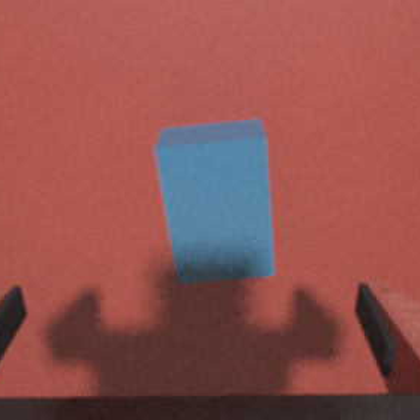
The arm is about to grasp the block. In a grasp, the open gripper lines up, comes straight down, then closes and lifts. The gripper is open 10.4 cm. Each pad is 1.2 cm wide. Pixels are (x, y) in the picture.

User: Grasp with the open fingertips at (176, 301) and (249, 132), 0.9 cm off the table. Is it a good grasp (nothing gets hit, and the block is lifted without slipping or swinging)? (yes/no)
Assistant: no
